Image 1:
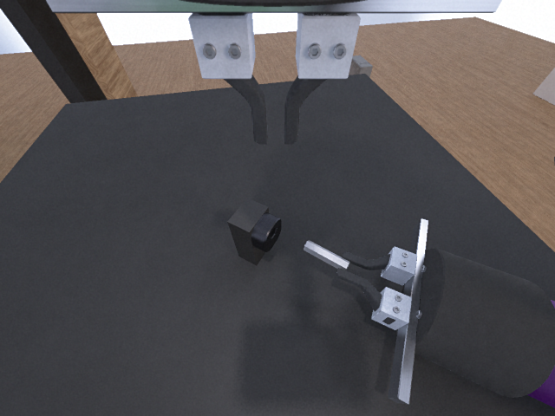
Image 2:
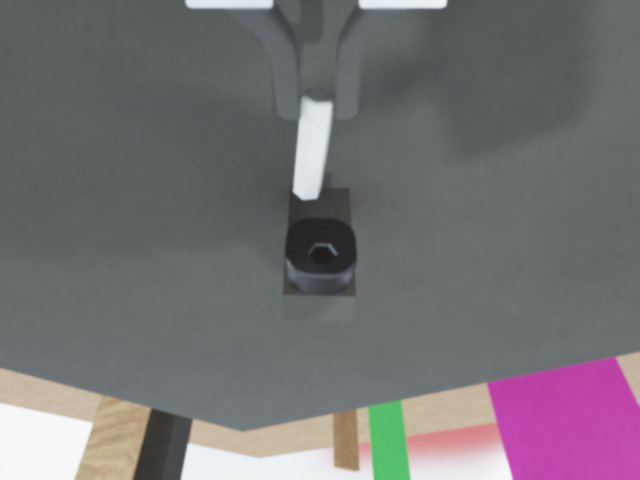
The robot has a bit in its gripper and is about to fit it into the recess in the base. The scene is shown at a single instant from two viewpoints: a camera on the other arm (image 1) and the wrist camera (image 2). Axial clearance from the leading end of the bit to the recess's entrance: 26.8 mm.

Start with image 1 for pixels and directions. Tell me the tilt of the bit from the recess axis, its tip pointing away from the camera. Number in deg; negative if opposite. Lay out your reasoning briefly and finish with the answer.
If it were straight, the bit would be seen about 81° from end-on
It's seen about 80° from end-on
Its back end leans 81 - 80 = 1° nearer to the camera, so its tip points further from the camera
=> 1
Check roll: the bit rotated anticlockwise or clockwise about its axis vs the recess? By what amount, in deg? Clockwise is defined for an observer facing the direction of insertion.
Anticlockwise, 14°
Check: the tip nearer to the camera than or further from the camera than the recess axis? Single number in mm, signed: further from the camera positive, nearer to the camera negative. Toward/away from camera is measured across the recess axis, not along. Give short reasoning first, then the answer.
Image 1: tip at (305, 244), recess at (273, 233)
Image 2: tip at (307, 191), recess at (322, 254)
Let g be the gap along the axis, d the offset away from image 1's camera, and s the offset downward in image 1
s ≈ -2.6 mm
In image 1 it looks 28.3 mm out along the axis: 0.96 g + 0.3 d = 28.3
In image 2 it looks -7.1 mm across the axis (right is positive): -0.54 d + 0.84 s = -7.1
Solving: g = 26.6 mm, d = 9.1 mm
=> 9.1
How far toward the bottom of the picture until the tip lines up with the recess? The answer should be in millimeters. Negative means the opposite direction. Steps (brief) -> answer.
Tip at (305, 244), recess at (273, 233)
Gap along the axis ≈ 26.8 mm
Pushed straight in, it lands at (277, 231)
Its miss has a component of 3.1 px toward the top of the picture
Scale that way ≈ 1.19 px/mm
Offset = 3.1 / 1.19 = 2.6 mm
=> 2.6
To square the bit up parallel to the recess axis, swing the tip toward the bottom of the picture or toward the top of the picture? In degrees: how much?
Down, 4°
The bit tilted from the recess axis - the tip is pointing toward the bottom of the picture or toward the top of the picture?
Up
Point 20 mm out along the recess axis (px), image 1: (295, 243)
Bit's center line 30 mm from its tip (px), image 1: (339, 263)
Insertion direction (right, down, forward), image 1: [-0.87, -0.37, 0.32]
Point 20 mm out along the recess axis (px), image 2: (325, 220)
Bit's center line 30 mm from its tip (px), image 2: (316, 116)
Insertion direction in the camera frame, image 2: [-0.05, 0.64, 0.77]
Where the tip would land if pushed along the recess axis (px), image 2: (305, 239)
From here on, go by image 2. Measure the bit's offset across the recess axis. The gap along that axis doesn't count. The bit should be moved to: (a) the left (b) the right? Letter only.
b
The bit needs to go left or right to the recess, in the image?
Right
